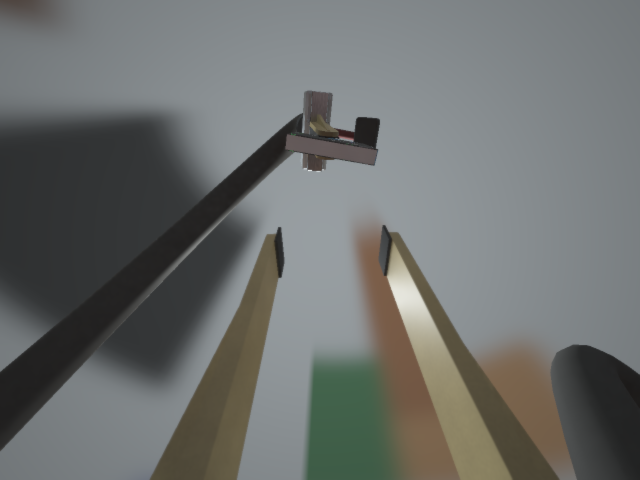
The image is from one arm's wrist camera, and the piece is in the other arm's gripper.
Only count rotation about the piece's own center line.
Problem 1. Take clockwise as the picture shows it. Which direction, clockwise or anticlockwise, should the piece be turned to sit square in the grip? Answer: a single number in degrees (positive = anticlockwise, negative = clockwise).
+4
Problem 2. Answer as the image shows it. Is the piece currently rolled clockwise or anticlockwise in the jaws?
Clockwise
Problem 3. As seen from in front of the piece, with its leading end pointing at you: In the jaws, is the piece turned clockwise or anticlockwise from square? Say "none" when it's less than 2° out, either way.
Clockwise
